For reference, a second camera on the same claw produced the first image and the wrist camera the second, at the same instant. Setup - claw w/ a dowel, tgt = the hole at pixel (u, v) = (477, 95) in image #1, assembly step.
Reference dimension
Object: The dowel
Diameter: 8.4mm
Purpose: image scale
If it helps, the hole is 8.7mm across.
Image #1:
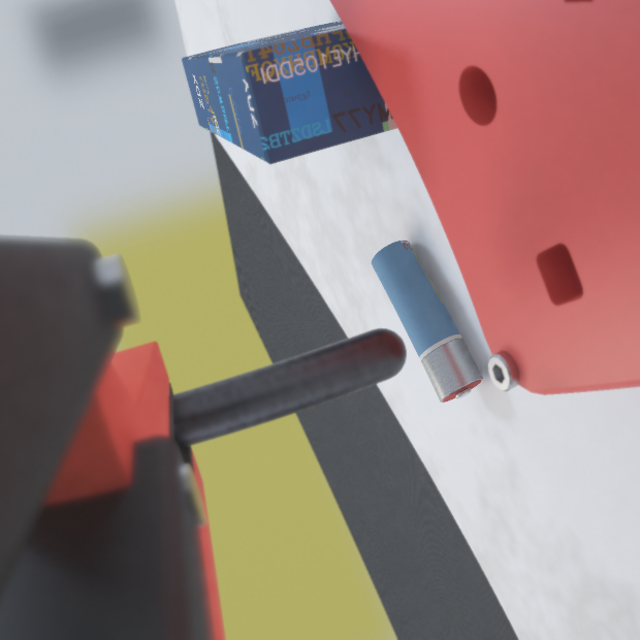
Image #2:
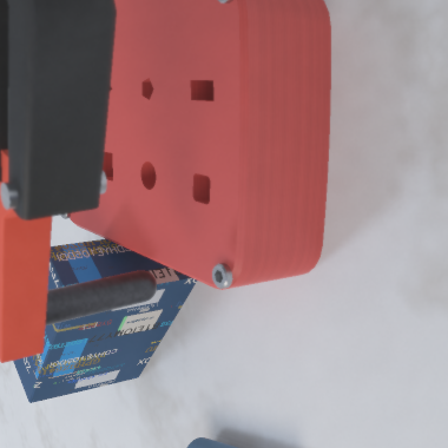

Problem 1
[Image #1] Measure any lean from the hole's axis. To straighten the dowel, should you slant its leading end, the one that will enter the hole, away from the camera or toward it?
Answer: away
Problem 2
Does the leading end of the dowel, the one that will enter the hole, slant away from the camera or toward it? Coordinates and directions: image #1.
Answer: toward
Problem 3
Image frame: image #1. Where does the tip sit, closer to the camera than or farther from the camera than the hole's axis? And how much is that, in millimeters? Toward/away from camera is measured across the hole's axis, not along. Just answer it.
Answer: 19.8 mm farther
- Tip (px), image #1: (403, 345)
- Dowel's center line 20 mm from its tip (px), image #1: (286, 387)
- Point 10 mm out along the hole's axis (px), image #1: (421, 110)
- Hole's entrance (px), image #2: (148, 175)
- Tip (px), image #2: (154, 283)
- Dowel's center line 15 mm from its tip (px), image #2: (104, 294)
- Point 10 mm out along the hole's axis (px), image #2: (119, 177)
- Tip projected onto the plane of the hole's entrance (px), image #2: (201, 275)
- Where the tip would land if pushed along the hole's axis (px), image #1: (479, 313)
